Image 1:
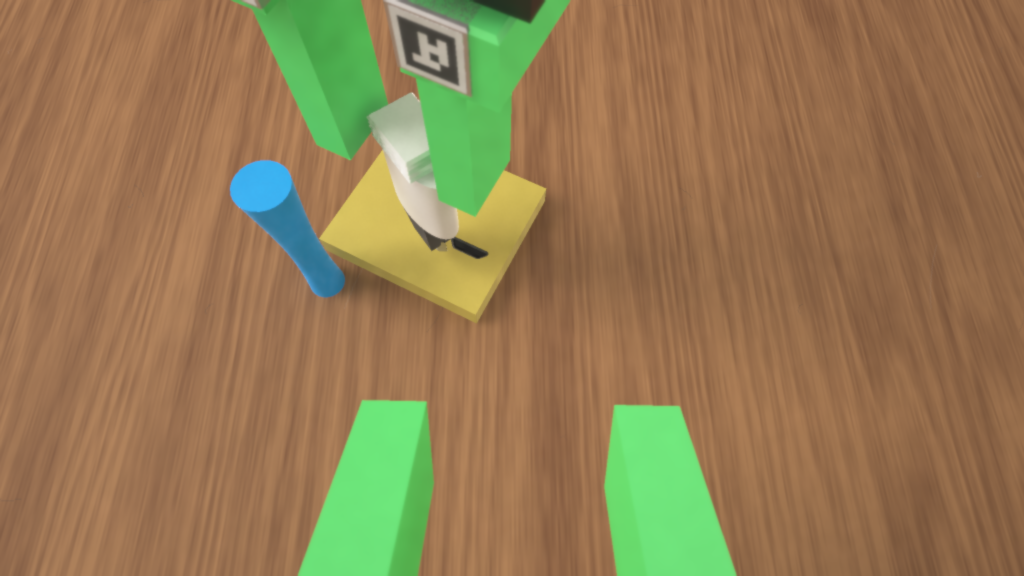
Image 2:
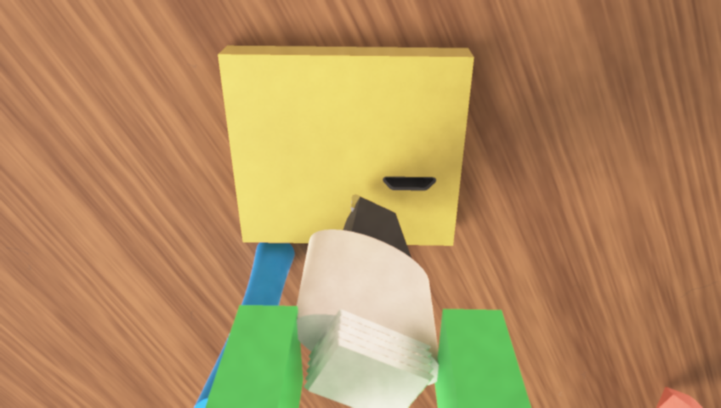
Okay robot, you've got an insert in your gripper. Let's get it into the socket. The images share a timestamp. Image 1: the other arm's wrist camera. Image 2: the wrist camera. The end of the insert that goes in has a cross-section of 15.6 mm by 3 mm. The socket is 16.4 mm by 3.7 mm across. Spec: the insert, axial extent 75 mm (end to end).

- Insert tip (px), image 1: (434, 241)
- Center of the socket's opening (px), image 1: (468, 248)
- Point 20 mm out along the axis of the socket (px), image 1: (465, 226)
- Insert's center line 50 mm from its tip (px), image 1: (419, 173)
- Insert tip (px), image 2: (371, 204)
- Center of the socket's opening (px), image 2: (409, 183)
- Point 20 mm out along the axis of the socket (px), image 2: (412, 214)
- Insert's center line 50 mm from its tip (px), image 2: (369, 306)
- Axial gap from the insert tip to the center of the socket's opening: 5.0 mm
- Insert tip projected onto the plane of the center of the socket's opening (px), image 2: (371, 197)
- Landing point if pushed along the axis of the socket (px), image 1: (435, 247)
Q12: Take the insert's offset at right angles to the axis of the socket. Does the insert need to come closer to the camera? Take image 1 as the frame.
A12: Yes.
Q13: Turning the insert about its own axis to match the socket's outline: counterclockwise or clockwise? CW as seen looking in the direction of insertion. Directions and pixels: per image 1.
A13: Counterclockwise
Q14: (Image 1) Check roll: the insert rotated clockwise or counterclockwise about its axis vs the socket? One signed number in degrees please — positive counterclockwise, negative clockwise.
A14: -27.2
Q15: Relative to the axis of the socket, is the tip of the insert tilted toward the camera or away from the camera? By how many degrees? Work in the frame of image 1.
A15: 0.0 degrees
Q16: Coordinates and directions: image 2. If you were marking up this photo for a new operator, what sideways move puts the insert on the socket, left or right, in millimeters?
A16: Right, 12.9 mm
